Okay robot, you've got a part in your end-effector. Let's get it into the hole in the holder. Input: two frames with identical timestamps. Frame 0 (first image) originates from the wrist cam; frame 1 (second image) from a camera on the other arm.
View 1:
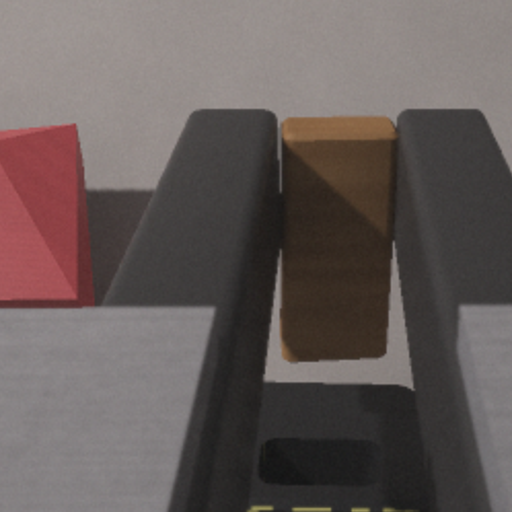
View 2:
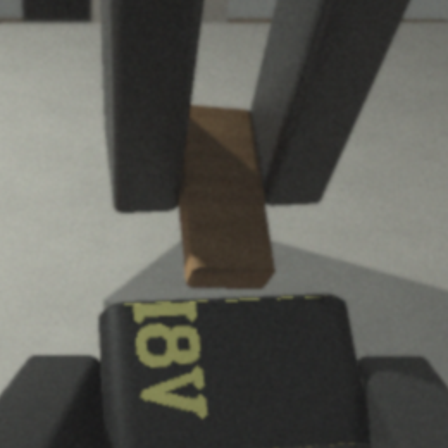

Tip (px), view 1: (332, 348)
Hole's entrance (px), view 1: (320, 461)
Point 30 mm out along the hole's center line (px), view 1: (326, 273)
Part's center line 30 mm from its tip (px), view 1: (338, 160)
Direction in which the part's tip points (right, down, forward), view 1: [-0.03, 0.92, 0.40]
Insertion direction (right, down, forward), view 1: [-0.04, 0.93, 0.37]
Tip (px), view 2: (231, 281)
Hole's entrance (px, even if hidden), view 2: (240, 317)
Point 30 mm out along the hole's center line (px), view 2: (219, 159)
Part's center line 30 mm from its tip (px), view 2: (213, 139)
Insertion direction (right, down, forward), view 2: [0.12, 0.93, -0.34]
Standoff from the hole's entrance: 12 mm
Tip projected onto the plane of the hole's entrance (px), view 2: (239, 343)
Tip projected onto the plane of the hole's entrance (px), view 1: (330, 415)
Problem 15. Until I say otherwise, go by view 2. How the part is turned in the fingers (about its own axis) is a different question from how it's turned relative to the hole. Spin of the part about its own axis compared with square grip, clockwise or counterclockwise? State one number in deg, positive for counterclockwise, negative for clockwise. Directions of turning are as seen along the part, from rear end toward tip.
+7
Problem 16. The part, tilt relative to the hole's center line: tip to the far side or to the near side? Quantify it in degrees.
Far side, 1°
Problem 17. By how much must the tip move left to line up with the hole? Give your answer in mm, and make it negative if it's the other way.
-1
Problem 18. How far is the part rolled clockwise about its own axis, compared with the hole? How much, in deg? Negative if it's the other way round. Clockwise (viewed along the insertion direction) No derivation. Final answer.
-7
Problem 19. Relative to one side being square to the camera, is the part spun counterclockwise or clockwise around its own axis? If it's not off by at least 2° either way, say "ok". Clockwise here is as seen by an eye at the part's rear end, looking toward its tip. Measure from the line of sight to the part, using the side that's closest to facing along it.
Counterclockwise
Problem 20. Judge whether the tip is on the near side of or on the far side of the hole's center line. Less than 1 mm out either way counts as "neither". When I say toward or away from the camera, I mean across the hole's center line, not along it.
Far side
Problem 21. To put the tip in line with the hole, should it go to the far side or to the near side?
Near side
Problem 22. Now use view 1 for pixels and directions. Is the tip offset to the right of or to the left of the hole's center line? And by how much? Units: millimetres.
Right, 1 mm
